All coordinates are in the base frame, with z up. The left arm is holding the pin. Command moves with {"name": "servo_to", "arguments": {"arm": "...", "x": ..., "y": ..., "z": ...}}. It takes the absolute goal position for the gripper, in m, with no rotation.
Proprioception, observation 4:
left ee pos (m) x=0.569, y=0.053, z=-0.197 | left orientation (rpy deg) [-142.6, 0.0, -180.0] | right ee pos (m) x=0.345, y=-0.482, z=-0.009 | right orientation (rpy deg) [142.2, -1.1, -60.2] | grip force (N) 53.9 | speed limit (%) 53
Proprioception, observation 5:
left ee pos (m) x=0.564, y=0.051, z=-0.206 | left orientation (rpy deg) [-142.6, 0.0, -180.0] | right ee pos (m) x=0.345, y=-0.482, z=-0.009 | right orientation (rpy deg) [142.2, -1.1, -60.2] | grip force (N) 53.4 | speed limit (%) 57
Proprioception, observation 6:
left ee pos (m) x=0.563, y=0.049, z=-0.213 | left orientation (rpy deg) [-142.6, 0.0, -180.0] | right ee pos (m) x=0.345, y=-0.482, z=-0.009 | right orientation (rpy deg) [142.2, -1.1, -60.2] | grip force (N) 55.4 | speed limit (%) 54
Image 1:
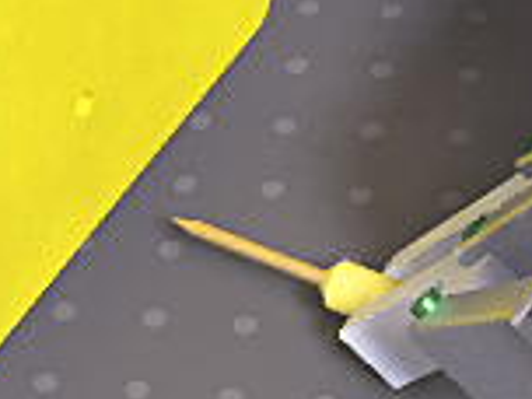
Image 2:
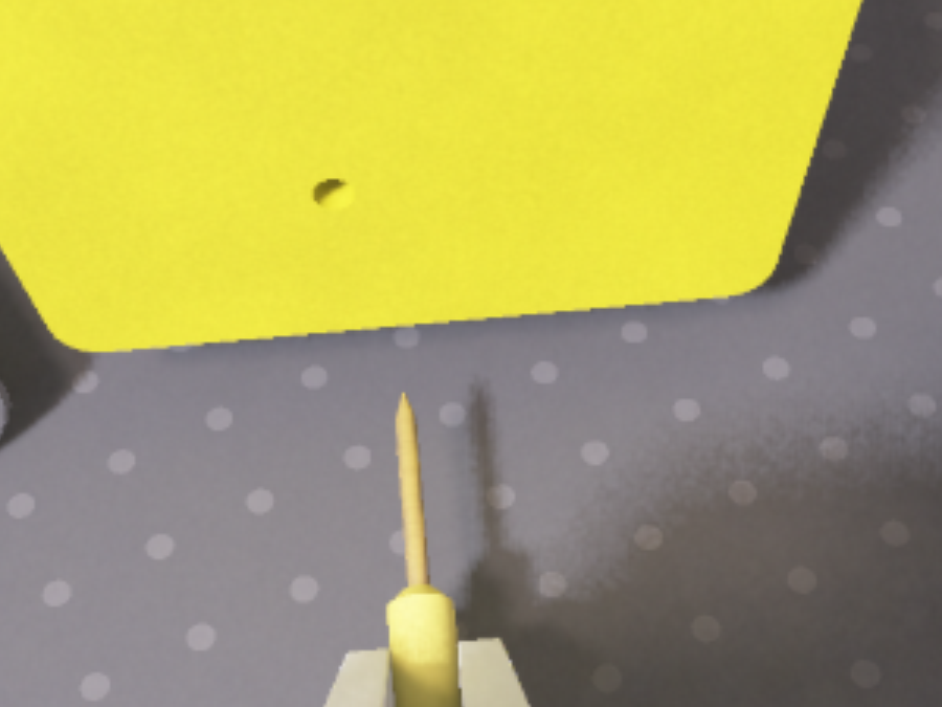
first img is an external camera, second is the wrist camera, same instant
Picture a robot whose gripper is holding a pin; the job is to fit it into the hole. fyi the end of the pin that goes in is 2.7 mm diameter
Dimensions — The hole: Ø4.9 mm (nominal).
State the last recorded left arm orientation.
[-142.6, 0.0, -180.0]
